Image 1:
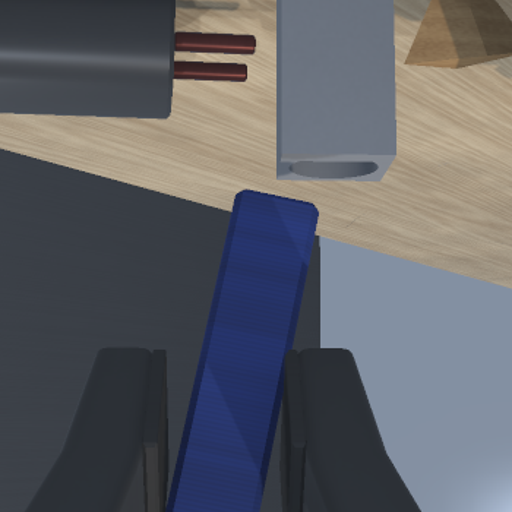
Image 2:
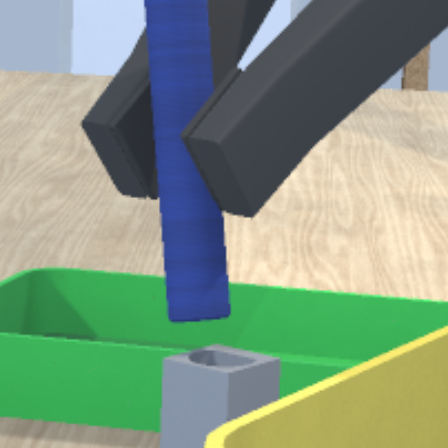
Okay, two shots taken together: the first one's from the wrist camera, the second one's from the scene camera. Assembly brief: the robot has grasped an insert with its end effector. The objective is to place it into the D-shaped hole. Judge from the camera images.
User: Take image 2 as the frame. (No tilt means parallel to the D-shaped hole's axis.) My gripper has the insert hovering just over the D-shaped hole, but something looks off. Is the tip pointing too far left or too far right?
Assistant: Too far right.
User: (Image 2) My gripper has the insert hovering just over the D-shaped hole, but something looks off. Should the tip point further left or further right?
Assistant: Further left.
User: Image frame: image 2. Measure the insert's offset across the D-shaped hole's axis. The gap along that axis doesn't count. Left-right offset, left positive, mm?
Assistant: 4 mm
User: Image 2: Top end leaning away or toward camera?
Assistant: away
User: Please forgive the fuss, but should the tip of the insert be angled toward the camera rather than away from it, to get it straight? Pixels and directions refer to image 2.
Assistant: No
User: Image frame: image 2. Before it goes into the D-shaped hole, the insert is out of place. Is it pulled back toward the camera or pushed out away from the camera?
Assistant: Pushed out
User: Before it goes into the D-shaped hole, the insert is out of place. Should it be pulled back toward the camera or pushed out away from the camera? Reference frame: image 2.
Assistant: Pulled back
